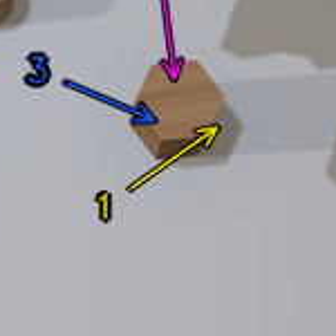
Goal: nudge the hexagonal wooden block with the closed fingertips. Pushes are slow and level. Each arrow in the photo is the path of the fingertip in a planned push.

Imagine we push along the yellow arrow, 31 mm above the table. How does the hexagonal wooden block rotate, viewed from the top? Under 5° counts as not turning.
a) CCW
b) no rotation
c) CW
a
